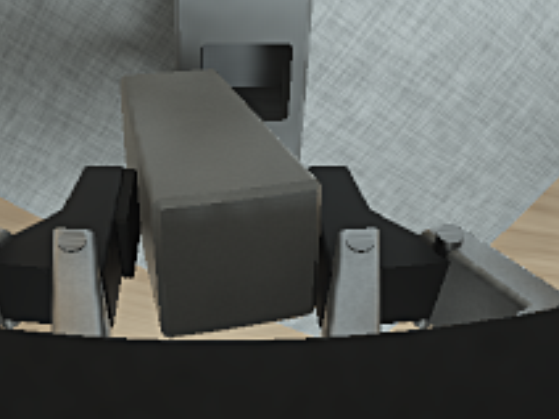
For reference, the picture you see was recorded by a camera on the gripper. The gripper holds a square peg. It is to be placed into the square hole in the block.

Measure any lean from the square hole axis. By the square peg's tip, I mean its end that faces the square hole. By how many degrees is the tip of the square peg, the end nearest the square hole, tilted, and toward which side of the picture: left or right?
12.0° to the left
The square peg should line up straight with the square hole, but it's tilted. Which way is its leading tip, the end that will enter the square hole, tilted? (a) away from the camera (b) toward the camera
a
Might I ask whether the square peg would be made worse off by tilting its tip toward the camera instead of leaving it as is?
No
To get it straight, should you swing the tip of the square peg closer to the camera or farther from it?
closer
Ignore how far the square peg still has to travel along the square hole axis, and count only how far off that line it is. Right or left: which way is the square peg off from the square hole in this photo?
It's off to the left.
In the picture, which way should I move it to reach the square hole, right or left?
right
